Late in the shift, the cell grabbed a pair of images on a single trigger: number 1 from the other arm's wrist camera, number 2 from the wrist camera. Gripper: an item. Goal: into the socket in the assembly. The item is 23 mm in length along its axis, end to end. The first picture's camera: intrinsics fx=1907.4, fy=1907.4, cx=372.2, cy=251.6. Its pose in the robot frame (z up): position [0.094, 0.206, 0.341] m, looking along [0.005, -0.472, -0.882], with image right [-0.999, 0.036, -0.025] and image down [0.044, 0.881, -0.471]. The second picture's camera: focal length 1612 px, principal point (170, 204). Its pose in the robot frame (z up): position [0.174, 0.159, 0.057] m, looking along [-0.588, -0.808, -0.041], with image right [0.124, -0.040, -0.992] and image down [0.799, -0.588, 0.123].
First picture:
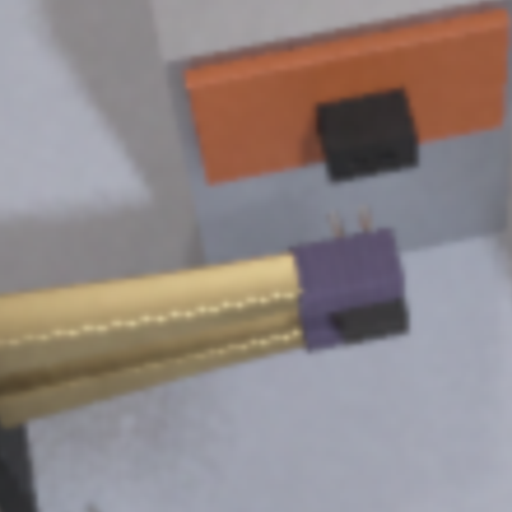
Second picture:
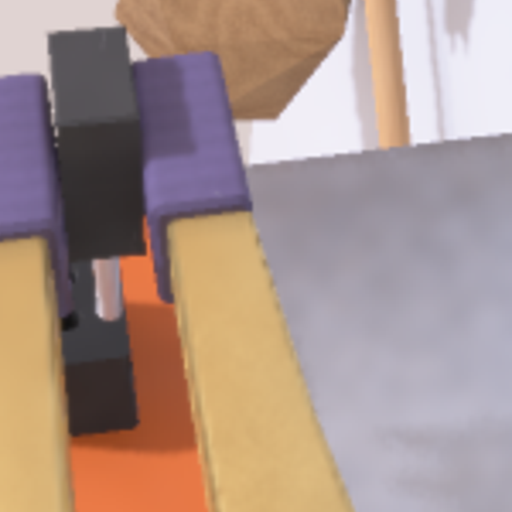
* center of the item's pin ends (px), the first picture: (348, 210)
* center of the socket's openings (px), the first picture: (373, 160)
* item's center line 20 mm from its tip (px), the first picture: (373, 315)
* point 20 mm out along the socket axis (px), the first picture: (399, 261)
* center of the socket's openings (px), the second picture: (63, 297)
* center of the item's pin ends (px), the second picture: (107, 289)
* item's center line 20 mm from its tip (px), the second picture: (94, 106)
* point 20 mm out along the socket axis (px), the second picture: (36, 128)
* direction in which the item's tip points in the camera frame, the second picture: [0.02, 0.73, 0.69]
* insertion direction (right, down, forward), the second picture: [0.06, 0.72, 0.69]
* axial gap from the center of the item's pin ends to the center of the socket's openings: 6.5 mm
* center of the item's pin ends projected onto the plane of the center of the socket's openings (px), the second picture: (113, 340)
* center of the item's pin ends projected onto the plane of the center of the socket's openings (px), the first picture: (340, 178)
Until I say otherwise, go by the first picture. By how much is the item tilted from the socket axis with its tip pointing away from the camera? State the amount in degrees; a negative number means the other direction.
-2
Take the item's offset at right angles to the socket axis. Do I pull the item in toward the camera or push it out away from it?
Pull it in toward the camera, 3.5 mm.
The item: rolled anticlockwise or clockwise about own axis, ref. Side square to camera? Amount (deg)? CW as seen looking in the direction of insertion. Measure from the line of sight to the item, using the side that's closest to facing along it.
Can't tell exactly from this view: probably between 37° clockwise and 14° anticlockwise. A closer look or another angle would help.
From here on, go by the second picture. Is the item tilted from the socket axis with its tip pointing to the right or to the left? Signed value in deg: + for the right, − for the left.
-2
